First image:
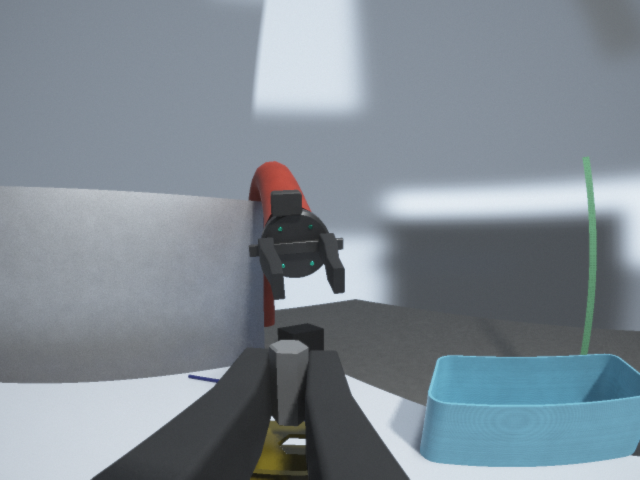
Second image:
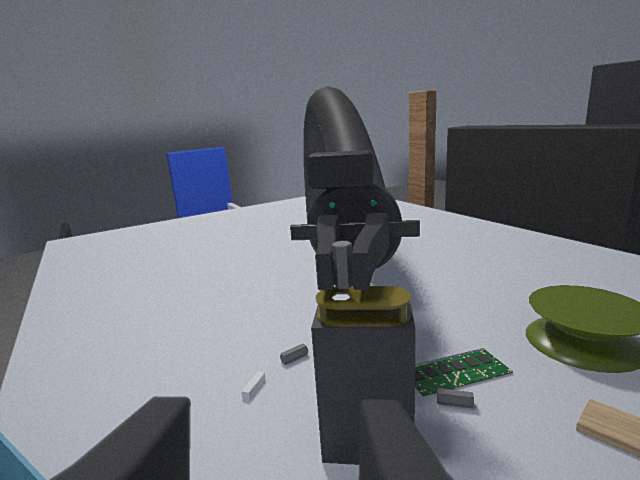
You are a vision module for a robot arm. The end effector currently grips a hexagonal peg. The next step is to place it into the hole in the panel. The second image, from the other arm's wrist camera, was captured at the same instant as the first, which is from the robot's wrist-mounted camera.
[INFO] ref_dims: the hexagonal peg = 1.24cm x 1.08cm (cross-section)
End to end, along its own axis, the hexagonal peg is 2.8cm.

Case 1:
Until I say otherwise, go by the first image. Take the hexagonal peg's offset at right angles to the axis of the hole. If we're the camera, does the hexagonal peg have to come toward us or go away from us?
toward us
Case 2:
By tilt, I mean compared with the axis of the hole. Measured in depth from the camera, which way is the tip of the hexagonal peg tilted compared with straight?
Away from the camera
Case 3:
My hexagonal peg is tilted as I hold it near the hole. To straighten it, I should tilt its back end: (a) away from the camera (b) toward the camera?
a
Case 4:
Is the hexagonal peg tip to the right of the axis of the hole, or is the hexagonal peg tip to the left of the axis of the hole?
left
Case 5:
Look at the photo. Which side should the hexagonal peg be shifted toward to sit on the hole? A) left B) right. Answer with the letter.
B
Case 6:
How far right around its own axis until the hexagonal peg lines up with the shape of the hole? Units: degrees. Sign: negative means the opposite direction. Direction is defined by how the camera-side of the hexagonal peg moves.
1
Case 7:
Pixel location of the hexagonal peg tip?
[289, 418]
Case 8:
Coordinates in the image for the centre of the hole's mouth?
[298, 443]
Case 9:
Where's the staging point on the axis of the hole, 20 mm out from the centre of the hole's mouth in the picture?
[296, 394]
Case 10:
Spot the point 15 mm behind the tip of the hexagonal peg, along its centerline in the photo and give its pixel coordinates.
[289, 380]
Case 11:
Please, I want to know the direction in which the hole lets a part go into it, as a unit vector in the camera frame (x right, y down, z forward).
[0.00, 1.00, -0.03]
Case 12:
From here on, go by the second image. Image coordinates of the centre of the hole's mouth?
[341, 295]
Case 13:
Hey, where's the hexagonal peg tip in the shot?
[344, 286]
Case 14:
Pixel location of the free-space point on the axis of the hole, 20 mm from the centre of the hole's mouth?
[339, 266]
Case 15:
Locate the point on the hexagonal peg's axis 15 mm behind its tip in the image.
[342, 263]
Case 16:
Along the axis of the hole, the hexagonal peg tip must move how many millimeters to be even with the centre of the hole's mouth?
8 mm
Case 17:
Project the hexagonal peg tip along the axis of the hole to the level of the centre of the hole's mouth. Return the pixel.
[344, 298]
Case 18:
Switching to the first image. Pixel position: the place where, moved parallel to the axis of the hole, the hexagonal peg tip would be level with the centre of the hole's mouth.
[290, 437]
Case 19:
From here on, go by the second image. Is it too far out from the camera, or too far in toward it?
Too far in toward the camera, 4 mm.
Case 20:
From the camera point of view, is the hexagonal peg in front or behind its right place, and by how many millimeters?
In front, 4 mm
